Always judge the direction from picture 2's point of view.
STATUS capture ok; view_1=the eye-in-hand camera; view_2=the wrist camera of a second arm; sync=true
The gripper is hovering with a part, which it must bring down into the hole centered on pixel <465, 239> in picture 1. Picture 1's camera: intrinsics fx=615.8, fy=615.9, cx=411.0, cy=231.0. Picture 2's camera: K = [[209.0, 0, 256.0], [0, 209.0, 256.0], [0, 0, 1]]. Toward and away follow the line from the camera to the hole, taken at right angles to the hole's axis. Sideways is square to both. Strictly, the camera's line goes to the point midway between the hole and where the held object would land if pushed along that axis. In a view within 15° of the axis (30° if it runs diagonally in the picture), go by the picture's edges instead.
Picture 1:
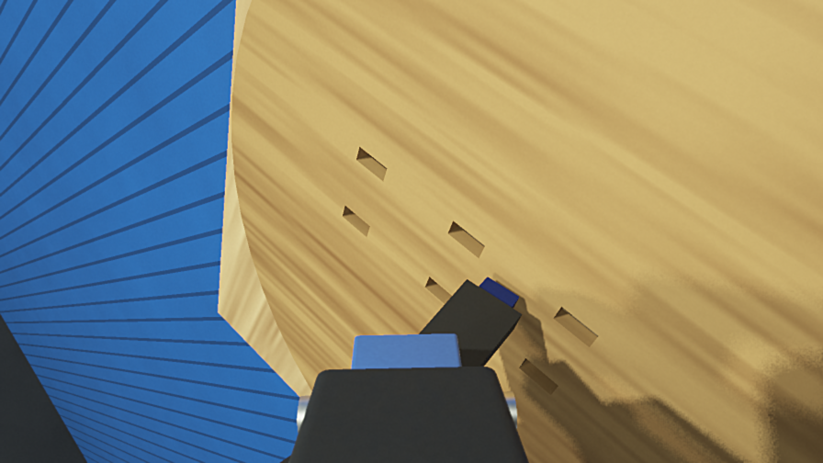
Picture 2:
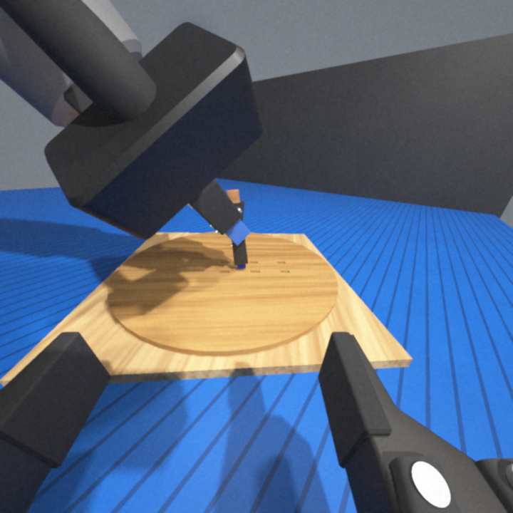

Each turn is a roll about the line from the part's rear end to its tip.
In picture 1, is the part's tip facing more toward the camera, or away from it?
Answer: away
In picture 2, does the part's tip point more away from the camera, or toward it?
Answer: away
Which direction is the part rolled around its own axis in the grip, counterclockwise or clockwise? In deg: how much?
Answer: 17 degrees clockwise
